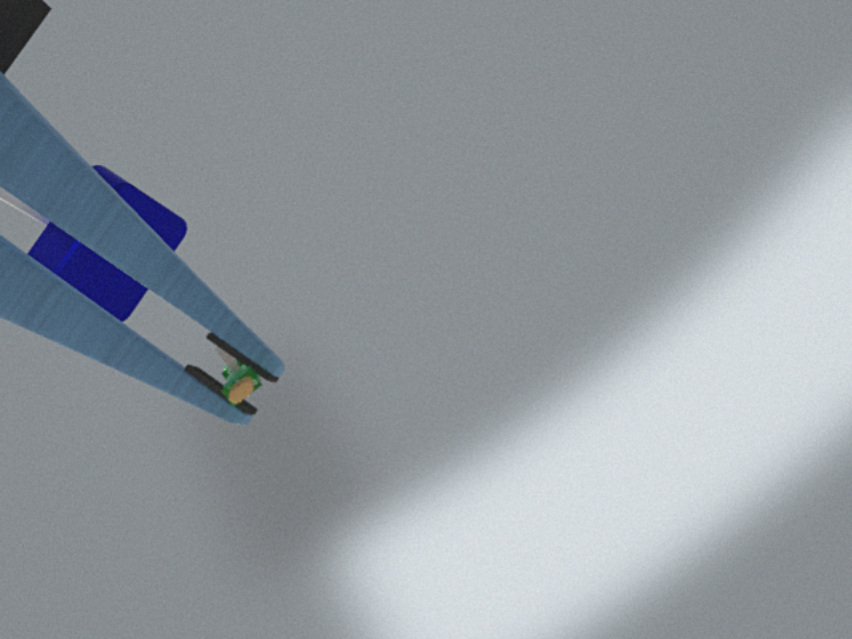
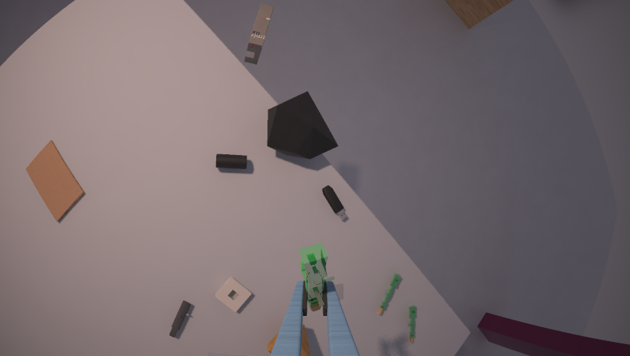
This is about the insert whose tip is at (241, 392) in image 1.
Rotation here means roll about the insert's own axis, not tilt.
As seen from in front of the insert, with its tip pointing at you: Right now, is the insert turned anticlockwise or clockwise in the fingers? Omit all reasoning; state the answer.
clockwise
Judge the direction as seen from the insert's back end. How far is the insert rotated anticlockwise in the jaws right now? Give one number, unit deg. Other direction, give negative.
+20
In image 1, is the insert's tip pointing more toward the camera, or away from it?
toward
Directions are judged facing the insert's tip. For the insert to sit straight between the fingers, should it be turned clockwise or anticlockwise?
anticlockwise
